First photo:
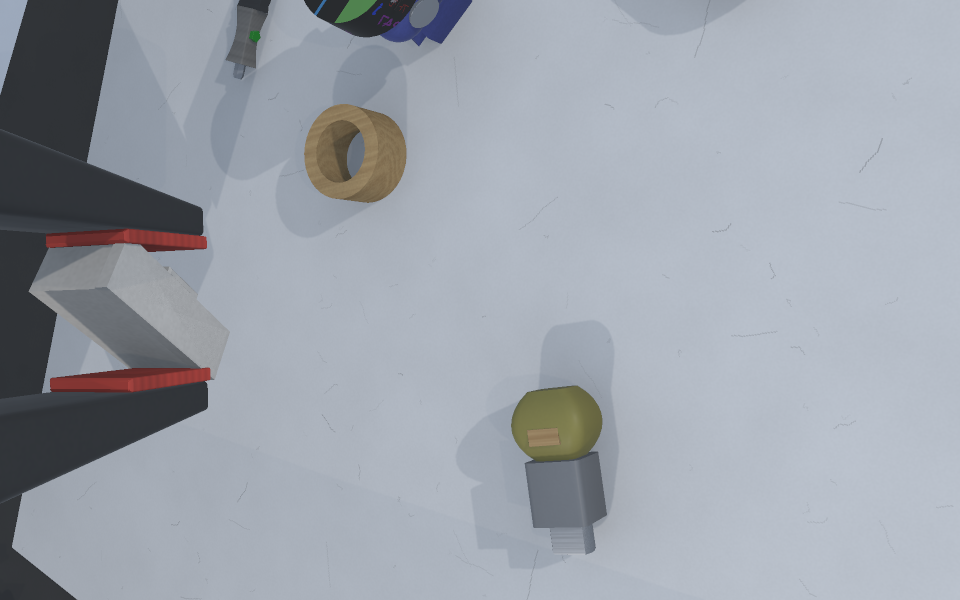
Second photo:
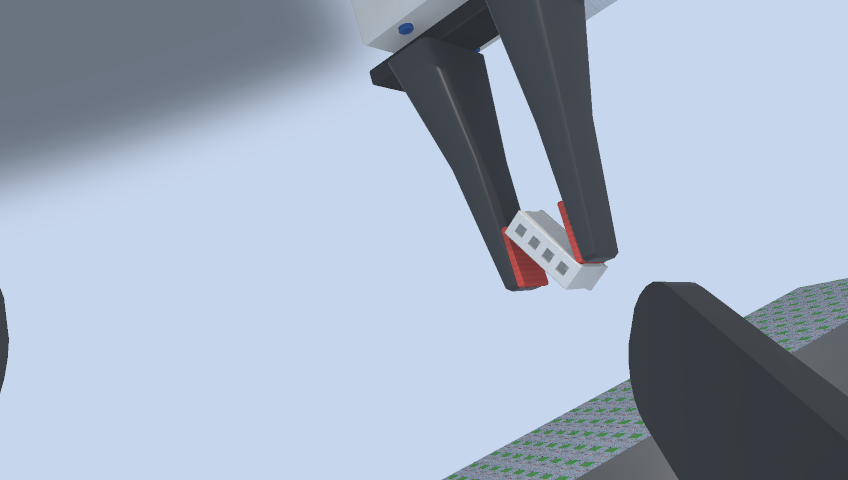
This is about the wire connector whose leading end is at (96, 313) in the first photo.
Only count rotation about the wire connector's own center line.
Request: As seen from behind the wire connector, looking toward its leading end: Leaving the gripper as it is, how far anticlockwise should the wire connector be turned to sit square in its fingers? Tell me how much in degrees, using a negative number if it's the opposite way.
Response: 32

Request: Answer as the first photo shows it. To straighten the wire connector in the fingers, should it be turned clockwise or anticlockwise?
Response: anticlockwise
